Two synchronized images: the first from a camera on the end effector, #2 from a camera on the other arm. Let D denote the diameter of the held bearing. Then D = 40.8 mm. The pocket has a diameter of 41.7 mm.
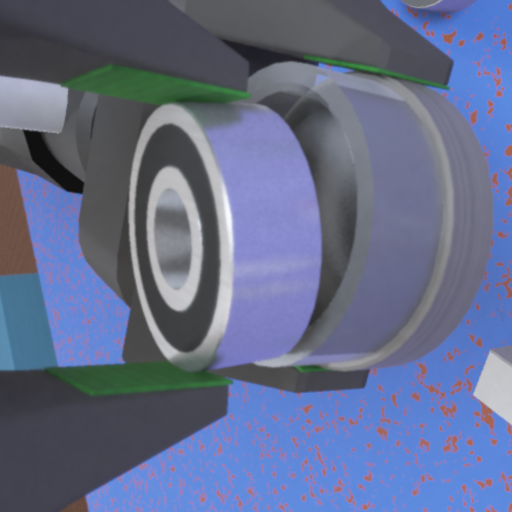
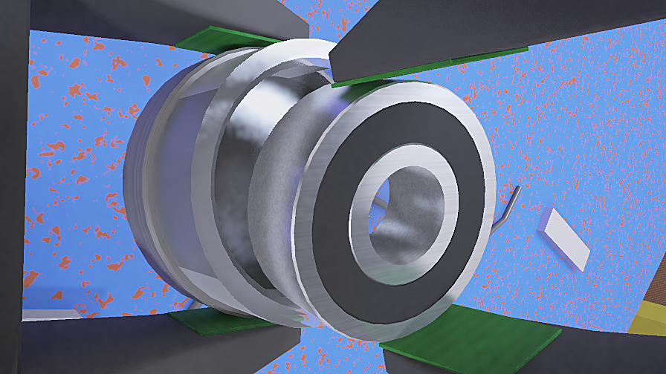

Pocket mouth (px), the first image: (266, 214)
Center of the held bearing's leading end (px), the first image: (252, 233)
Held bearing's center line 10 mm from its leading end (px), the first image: (194, 237)
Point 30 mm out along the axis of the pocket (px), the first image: (96, 199)
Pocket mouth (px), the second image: (325, 183)
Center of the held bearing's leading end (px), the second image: (355, 198)
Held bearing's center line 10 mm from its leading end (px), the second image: (392, 210)
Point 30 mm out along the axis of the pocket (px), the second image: (467, 186)
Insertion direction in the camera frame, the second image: [-0.64, -0.02, 0.77]
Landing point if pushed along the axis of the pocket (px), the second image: (338, 197)
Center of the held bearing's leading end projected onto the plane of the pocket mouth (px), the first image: (274, 234)
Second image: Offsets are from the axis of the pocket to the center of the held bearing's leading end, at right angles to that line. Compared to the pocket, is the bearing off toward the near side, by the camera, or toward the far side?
Toward the far side, 3.2 mm.
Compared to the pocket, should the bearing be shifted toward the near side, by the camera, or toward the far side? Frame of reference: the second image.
Toward the near side, 3.2 mm.
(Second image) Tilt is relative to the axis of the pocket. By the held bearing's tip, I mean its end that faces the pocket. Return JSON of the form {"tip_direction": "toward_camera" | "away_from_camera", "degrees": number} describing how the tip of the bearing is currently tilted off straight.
{"tip_direction": "away_from_camera", "degrees": 5}
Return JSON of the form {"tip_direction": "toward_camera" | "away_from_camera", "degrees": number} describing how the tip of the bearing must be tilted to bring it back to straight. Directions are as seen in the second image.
{"tip_direction": "toward_camera", "degrees": 5}
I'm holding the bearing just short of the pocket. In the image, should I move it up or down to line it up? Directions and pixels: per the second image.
up
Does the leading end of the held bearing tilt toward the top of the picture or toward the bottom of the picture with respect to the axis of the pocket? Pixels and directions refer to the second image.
Up
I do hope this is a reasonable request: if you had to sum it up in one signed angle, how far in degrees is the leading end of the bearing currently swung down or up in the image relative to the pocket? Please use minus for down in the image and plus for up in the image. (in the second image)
+9°
